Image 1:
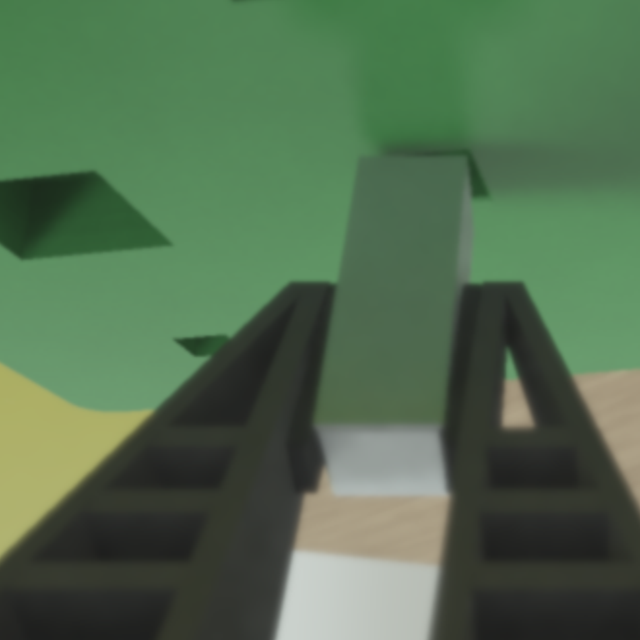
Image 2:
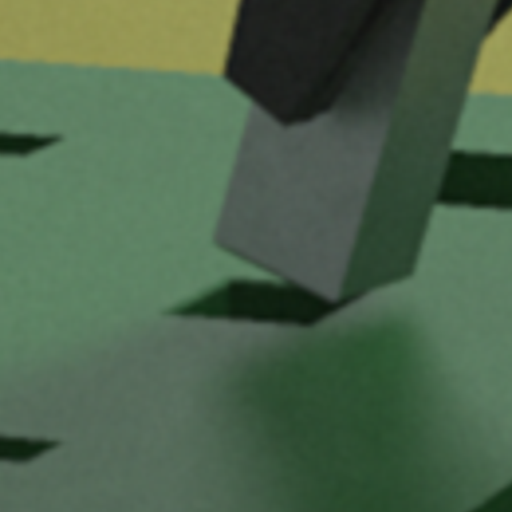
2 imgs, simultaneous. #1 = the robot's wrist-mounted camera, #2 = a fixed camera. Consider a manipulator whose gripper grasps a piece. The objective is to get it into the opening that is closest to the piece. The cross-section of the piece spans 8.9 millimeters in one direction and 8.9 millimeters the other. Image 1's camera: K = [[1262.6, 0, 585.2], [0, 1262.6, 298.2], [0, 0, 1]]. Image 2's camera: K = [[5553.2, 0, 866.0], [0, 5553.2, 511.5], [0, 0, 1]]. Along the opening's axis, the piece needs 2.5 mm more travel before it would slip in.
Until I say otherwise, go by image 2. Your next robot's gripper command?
Swing the piece's back end 17° left and 8° farther from the camera, pivoting on its leading end. Roll it 8° counterclockwise, as seen from its back end. Shift the piece 2.7 mm left and 1.1 mm farther from the camera. Then slide it straight in.
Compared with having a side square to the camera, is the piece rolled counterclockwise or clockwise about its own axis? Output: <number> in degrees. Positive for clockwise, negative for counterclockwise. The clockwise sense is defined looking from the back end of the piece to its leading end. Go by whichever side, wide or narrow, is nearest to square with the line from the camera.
26
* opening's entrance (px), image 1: (427,181)
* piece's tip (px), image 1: (418,192)
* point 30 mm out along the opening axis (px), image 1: (425,517)
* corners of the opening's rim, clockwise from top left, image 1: (361,161), (467,150), (489,199), (391,208)
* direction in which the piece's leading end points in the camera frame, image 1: [0.00, -0.76, 0.65]
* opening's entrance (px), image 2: (267,301)
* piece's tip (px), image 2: (311,263)
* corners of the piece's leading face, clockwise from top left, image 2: (210,245), (289,221), (411,281), (334,307)
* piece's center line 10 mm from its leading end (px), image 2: (356,110)
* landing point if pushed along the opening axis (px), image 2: (312,304)
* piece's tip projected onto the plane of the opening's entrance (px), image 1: (418,165)
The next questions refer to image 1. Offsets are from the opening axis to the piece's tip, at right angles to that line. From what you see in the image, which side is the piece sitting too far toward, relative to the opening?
The left
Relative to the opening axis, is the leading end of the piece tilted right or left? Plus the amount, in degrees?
right, 4°
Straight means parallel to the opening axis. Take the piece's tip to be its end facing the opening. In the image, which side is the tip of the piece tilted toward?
Right
